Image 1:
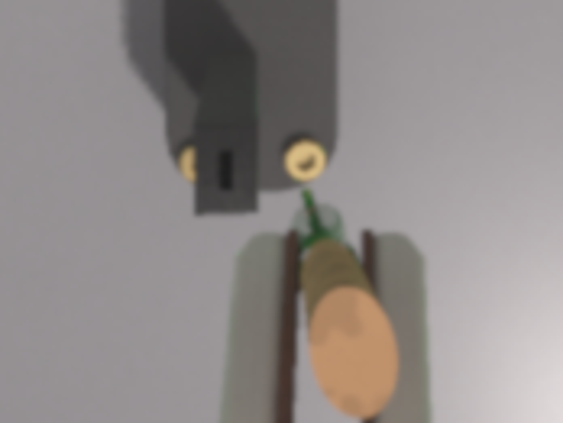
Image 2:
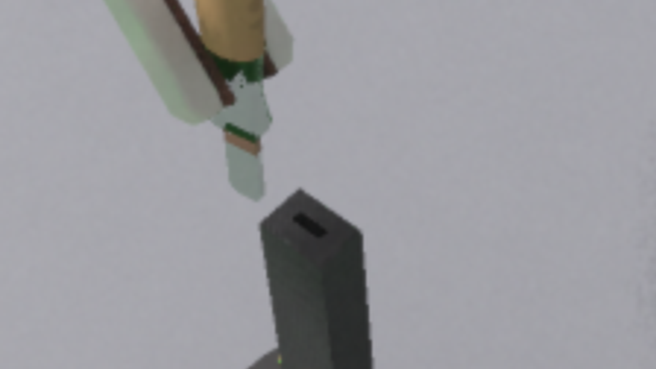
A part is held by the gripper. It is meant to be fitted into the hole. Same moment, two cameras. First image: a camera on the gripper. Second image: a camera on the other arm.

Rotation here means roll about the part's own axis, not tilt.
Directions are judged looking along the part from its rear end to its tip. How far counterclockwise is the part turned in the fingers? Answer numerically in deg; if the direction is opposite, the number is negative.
12.6

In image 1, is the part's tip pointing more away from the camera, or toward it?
away
